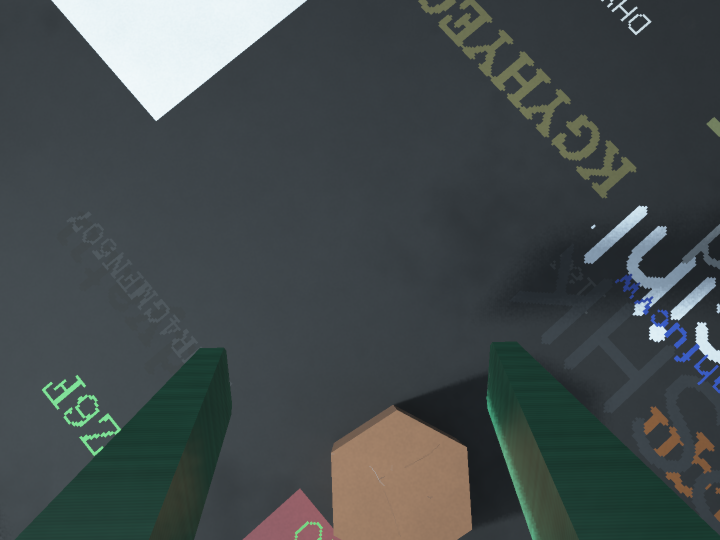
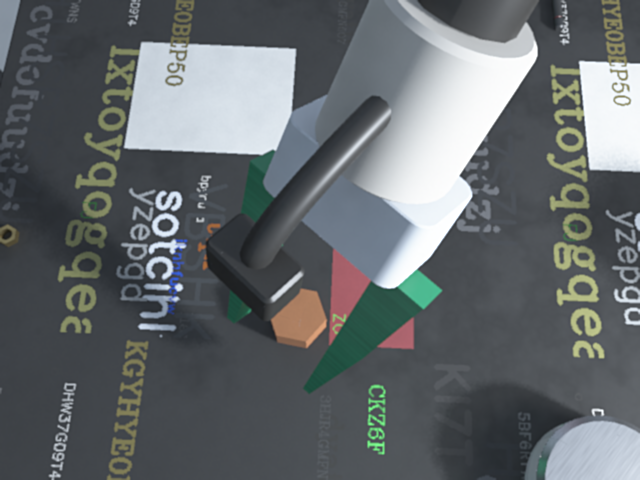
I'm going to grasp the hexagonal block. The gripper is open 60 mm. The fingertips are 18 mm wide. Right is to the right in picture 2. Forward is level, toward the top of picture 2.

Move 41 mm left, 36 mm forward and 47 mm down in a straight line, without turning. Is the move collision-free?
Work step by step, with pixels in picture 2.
Path of the gripper's tip: (275, 349) to (221, 314)
Height above the table: 39 mm to -8 mm
After 43 mm, a finger hits the hexagonal block at (288, 337).
Answer: No.
